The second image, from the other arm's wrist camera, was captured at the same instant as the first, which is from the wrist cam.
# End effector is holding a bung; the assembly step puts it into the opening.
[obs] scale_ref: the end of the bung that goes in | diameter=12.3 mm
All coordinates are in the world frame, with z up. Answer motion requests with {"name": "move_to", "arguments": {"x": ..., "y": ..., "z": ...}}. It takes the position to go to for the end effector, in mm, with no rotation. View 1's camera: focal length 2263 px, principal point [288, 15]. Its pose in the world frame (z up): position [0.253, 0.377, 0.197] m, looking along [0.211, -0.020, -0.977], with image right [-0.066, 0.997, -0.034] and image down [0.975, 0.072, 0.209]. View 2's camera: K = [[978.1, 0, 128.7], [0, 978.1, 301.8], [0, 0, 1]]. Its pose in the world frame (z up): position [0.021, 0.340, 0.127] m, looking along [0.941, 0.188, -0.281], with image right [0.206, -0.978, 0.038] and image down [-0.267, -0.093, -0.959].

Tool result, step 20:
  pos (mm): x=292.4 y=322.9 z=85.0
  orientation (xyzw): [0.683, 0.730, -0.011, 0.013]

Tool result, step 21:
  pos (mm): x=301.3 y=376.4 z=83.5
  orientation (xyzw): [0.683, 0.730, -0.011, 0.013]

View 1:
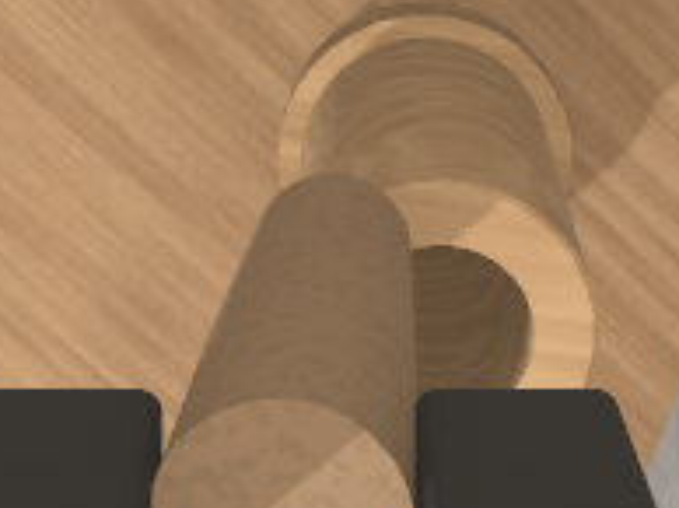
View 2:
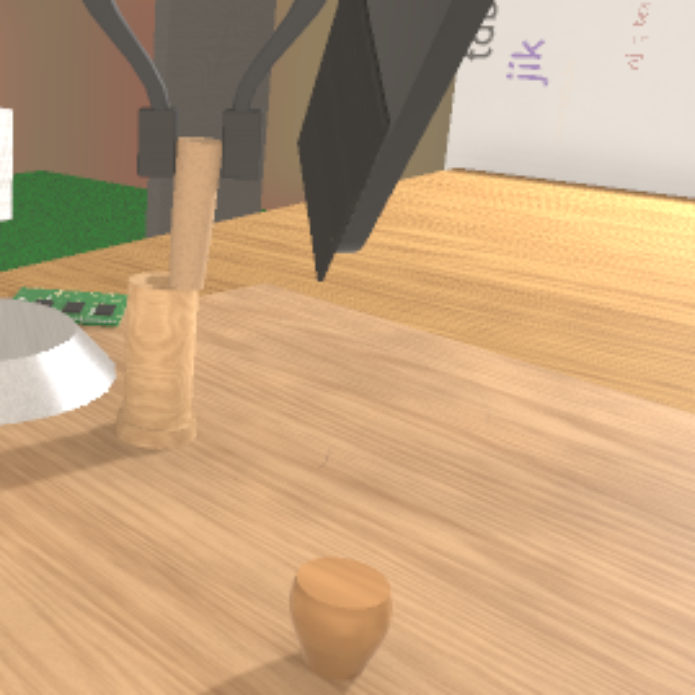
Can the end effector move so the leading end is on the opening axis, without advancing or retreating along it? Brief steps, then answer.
Now at x=301.3 y=376.4 z=83.5
Move by x=5.7 y=7.8 z=0.0
x: 301.3 + 5.7 = 307.0
y: 376.4 + 7.8 = 384.2
z: 83.5 + 0.0 = 83.5
Final answer: {"name": "move_to", "arguments": {"x": 307.0, "y": 384.2, "z": 83.5}}

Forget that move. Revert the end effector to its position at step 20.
{"name": "move_to", "arguments": {"x": 292.4, "y": 322.9, "z": 85.0}}

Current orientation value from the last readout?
[0.683, 0.730, -0.011, 0.013]
